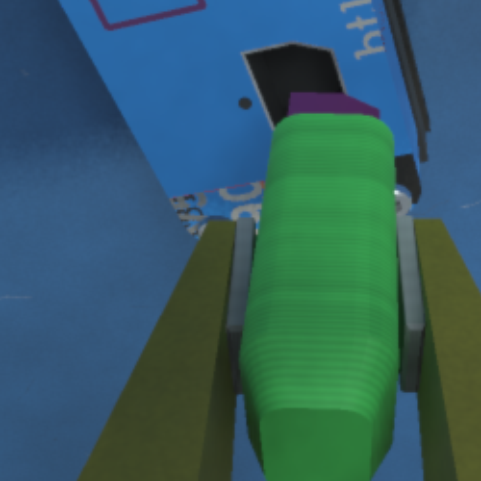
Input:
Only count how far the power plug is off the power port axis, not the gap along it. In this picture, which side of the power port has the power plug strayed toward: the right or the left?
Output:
It has strayed toward the right.
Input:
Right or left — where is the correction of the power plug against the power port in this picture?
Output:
Left
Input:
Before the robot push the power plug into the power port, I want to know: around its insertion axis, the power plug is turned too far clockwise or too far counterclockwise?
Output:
Too far clockwise
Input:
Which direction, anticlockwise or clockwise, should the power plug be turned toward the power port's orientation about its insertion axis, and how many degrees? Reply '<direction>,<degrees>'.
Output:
anticlockwise,14.9
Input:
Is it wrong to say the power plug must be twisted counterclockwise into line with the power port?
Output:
No
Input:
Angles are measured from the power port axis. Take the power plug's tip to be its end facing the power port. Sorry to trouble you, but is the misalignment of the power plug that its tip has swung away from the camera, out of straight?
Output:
Yes
